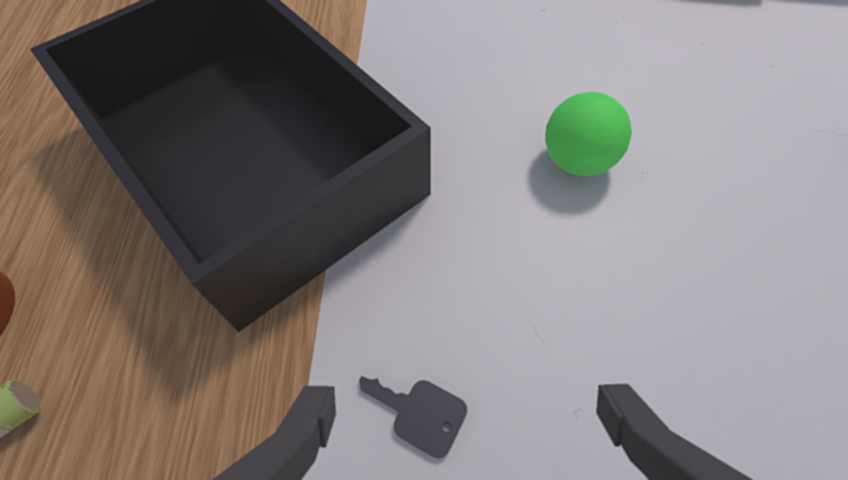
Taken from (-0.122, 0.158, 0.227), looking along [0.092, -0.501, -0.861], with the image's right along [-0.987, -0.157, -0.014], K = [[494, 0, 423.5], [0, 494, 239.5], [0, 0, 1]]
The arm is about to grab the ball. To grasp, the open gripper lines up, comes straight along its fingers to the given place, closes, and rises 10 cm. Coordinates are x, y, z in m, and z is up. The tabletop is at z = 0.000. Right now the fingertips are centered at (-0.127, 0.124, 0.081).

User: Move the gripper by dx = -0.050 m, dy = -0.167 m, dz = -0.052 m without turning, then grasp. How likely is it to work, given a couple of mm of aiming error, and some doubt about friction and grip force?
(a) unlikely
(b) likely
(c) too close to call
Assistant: b

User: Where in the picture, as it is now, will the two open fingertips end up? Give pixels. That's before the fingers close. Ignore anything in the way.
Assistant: (519, 121) and (659, 120)

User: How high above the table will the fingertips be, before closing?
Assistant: 0.029 m

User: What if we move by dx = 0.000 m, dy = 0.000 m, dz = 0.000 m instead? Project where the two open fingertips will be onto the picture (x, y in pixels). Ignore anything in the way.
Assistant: (335, 399) and (597, 398)

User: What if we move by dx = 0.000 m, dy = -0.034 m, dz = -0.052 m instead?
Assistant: (377, 345) and (558, 344)

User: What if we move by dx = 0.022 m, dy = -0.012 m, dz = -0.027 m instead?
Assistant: (295, 372) and (508, 371)

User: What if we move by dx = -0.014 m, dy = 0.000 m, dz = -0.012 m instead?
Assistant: (385, 415) and (631, 414)
